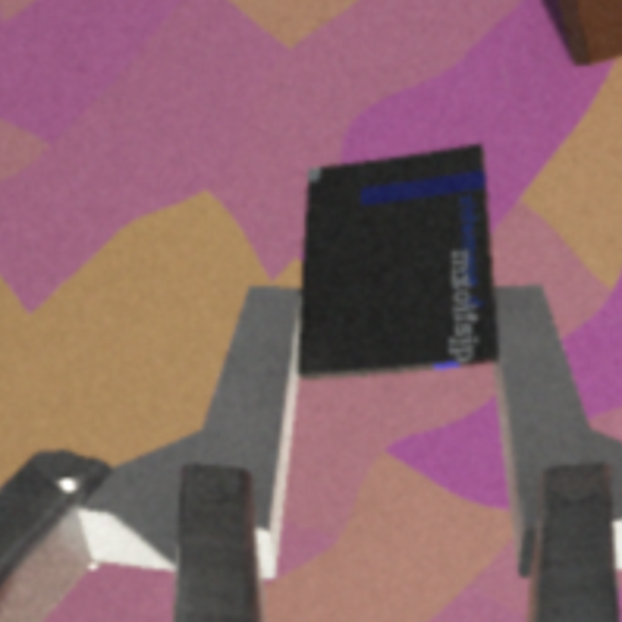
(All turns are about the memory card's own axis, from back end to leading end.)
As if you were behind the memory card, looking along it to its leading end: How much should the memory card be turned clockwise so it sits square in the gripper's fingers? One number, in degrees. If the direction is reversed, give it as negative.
15

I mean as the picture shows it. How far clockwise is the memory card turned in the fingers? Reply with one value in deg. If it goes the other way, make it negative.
-15

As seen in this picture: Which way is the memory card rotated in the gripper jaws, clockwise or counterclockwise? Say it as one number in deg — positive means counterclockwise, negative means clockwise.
15

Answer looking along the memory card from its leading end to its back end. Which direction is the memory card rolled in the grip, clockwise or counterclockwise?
Clockwise

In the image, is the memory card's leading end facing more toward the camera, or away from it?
Away
